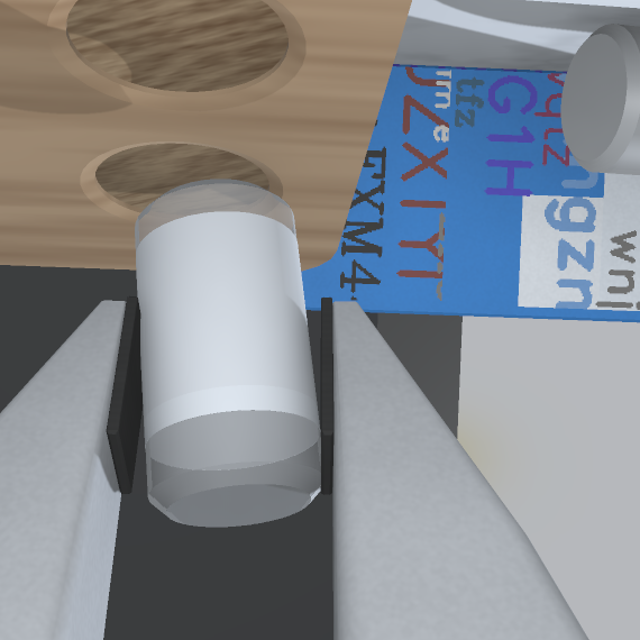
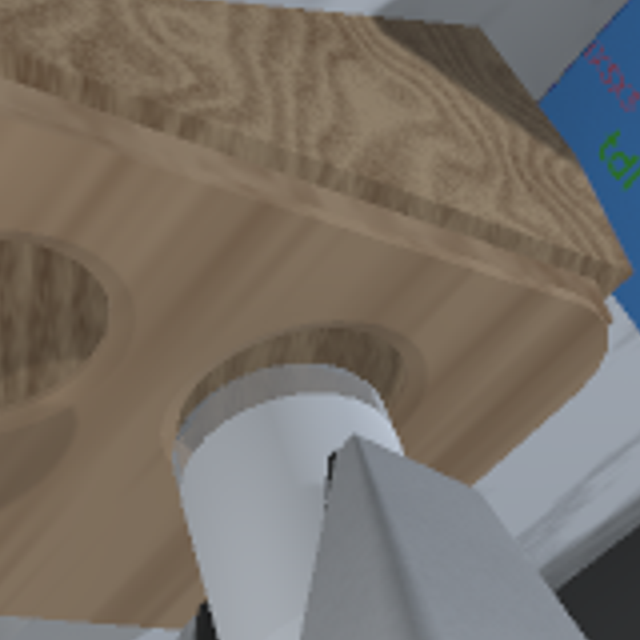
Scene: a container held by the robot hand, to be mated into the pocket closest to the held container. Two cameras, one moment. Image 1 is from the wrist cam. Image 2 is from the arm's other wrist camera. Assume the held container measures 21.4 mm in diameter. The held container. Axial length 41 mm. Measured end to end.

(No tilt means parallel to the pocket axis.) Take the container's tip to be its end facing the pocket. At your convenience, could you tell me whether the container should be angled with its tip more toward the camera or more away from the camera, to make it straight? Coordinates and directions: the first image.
Toward
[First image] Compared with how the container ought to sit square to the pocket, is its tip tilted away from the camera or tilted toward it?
Away from the camera
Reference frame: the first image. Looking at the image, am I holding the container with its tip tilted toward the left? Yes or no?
Yes
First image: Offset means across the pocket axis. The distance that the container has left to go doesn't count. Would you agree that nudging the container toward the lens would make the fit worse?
Yes
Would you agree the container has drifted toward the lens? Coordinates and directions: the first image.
Yes
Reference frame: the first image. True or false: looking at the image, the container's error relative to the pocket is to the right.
True
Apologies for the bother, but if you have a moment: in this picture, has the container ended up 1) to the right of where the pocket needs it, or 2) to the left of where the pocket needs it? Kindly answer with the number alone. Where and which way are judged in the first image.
1
